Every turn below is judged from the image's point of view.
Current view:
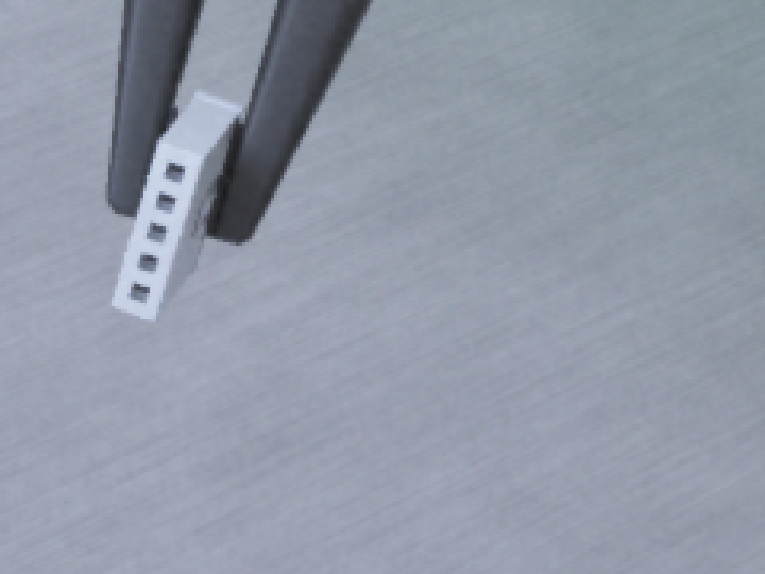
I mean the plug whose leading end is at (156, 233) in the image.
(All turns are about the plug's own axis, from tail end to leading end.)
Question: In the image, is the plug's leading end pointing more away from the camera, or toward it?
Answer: Toward

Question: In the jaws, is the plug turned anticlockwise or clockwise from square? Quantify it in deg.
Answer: 4 degrees clockwise

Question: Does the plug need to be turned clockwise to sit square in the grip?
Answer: No
